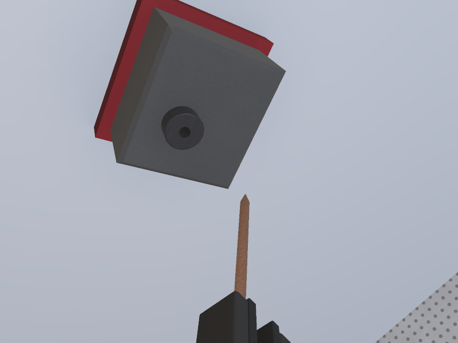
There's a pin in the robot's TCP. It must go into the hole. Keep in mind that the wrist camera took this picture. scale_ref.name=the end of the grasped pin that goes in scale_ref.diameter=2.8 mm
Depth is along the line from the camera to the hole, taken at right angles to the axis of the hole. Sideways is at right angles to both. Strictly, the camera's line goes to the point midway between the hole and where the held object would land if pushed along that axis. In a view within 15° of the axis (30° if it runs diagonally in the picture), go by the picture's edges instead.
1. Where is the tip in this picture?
x=245, y=194

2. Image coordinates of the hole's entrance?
x=184, y=132

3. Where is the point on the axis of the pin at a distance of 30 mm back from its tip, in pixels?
x=241, y=262

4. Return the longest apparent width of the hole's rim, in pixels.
12 px

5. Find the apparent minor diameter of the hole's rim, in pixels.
11 px

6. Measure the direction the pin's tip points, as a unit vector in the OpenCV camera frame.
[0.06, -0.53, 0.85]

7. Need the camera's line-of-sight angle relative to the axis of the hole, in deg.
28°

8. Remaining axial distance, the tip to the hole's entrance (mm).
11.9 mm

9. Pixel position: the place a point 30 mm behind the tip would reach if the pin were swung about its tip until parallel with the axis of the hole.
x=283, y=258

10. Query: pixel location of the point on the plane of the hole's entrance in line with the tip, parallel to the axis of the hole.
x=233, y=175

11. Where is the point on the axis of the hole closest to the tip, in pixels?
x=194, y=150

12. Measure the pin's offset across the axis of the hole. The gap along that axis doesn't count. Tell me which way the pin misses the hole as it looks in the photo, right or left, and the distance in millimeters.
Right, 6.7 millimeters

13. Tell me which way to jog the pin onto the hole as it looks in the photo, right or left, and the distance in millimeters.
Left, 6.7 millimeters

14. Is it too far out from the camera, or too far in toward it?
Too far out from the camera, 22.8 mm.

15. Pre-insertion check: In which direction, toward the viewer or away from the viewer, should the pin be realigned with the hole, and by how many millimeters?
Toward the viewer, 22.8 mm

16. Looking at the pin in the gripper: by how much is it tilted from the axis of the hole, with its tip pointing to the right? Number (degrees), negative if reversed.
19
